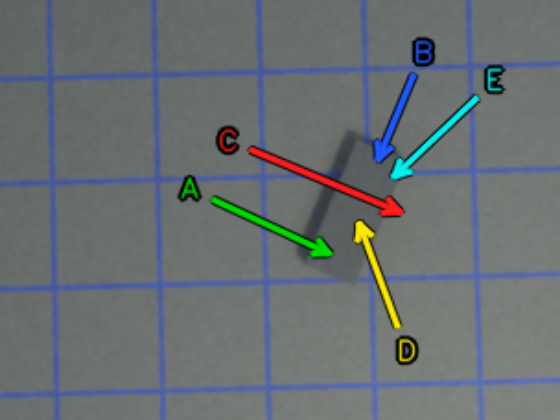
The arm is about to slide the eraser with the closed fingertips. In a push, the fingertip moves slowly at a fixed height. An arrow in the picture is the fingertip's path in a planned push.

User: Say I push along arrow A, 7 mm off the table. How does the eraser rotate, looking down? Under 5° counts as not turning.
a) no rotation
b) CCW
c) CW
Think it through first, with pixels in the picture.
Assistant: The push goes from [214, 200] to [329, 253].
In the picture, it goes mostly right.
The center of mass is at [355, 213].
The push's line passes below the center of mass.
Pushing right, below the center of mass, turns it counterclockwise.
Answer: b
